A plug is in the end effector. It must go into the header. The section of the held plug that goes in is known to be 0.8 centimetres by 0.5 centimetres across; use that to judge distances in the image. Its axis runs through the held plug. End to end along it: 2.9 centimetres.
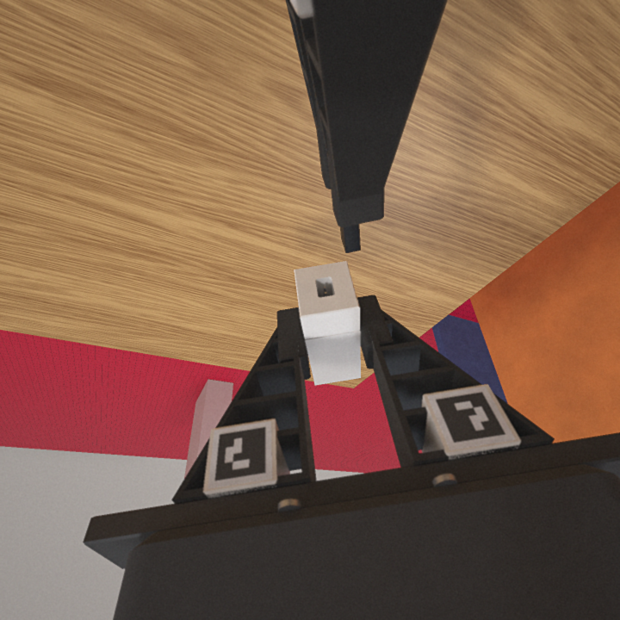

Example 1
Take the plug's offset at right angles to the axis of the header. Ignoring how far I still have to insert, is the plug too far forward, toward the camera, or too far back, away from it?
It's too far back.
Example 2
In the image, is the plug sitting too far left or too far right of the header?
Right
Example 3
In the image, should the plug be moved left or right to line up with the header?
Left
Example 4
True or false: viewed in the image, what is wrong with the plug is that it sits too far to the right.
True
